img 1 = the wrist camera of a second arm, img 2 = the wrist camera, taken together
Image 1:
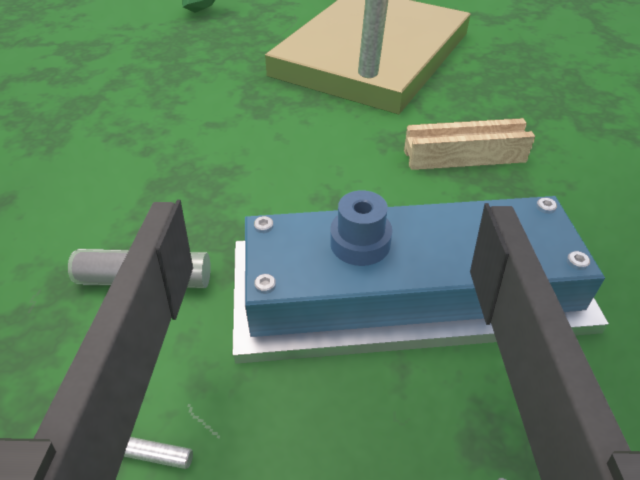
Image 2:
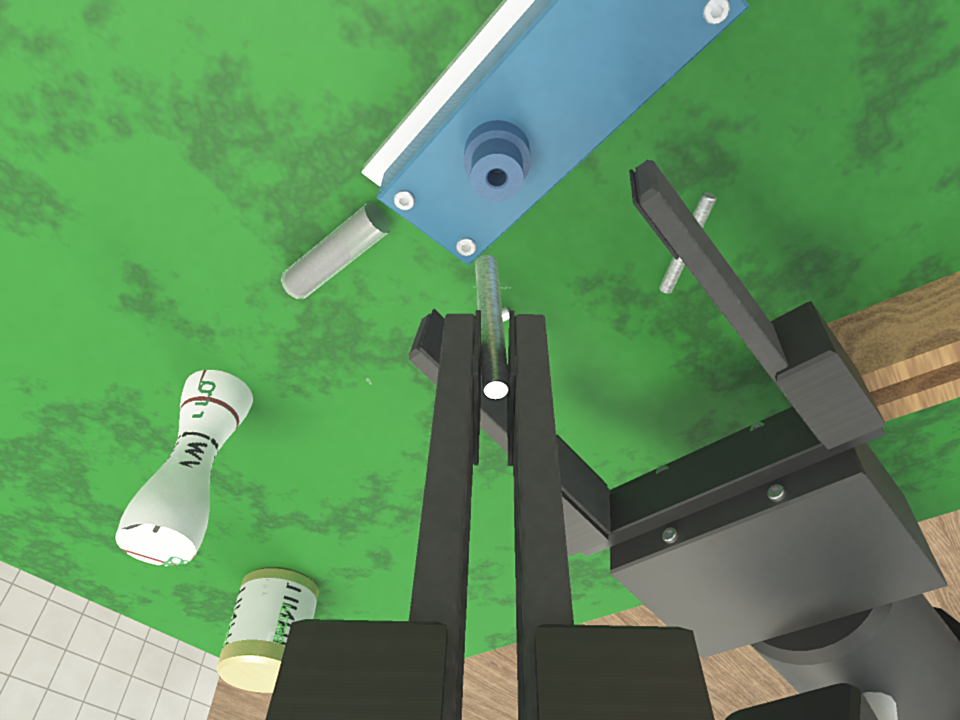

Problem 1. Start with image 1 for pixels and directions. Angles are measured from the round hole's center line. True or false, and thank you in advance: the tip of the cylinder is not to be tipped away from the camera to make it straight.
True
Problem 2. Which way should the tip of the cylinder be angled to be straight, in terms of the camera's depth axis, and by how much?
Toward the camera, 2°
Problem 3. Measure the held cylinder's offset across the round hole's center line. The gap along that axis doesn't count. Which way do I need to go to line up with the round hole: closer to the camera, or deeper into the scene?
Closer to the camera.
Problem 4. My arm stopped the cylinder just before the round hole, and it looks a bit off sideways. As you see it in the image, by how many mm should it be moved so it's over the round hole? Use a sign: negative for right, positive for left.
-0.9 mm
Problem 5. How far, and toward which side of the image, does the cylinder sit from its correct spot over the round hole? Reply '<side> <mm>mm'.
left 0.9mm
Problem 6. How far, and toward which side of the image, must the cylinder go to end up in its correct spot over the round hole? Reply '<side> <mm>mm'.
right 0.9mm
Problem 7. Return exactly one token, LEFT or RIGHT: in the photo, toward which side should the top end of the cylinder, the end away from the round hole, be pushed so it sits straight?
LEFT
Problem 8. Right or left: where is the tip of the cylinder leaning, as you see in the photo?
left
